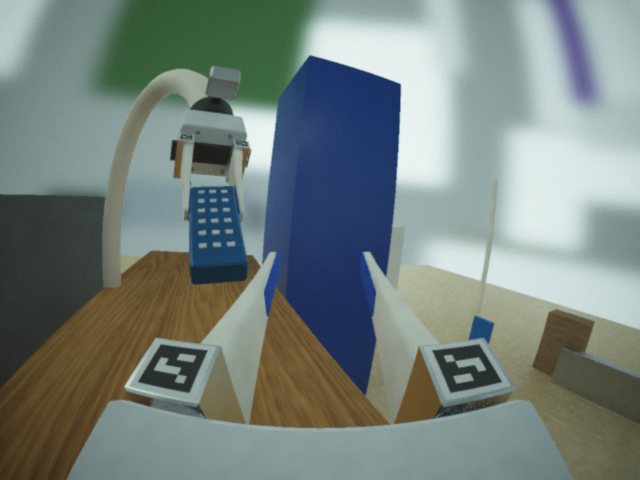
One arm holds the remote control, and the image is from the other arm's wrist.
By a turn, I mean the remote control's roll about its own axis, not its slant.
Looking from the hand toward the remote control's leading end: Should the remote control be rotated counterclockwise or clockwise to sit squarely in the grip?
Counterclockwise
